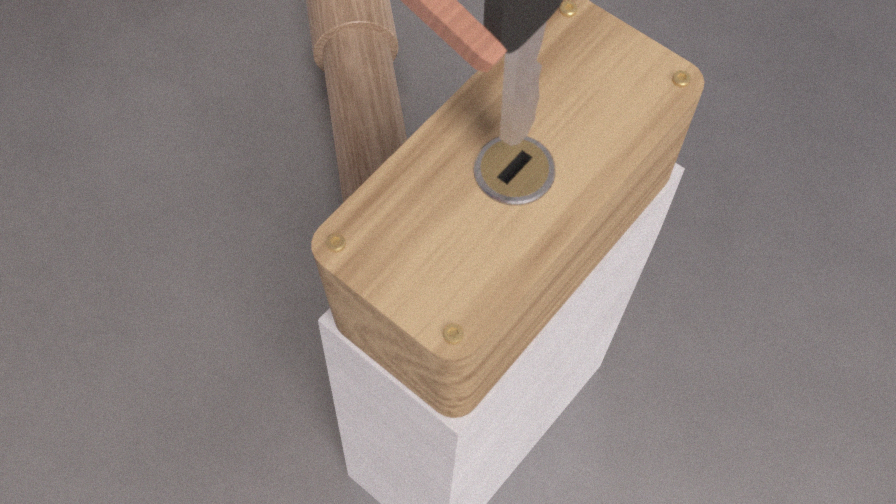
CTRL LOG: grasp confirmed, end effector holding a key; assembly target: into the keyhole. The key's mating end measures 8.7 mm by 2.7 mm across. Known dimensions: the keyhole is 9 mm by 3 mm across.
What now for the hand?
It's lined up and straight, so slide it straight in.
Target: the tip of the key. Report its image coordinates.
(517, 136)
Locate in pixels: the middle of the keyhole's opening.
(514, 167)
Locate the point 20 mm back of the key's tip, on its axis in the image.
(523, 76)
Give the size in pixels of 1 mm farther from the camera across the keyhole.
4.0
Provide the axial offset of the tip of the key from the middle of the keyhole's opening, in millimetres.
11.9
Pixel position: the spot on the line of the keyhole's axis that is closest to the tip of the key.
(517, 136)
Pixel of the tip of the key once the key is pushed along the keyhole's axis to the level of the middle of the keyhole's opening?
(514, 167)
